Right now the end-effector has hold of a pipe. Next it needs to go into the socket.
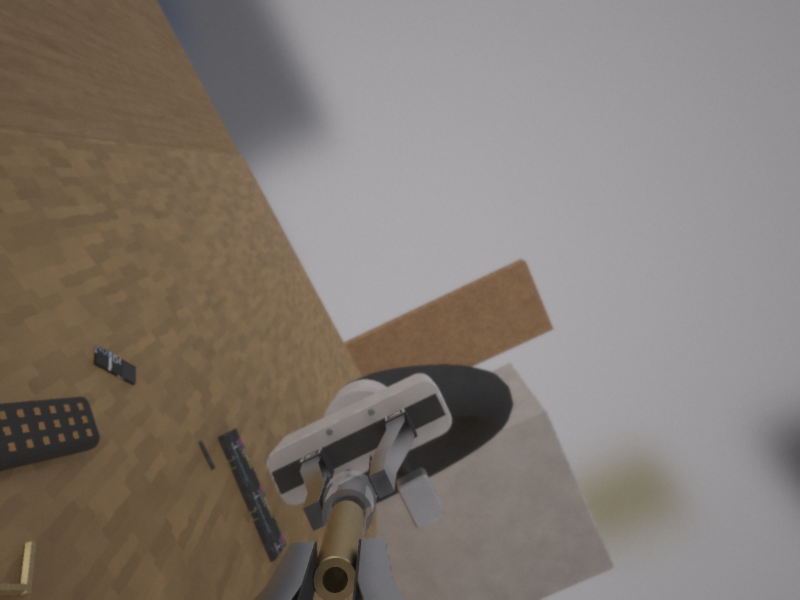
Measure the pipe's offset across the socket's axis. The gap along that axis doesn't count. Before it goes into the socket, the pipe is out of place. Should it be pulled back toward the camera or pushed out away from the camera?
Pushed out
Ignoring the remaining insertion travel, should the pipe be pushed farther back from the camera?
Yes.
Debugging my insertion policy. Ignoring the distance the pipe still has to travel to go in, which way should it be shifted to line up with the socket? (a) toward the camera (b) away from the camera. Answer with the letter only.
b
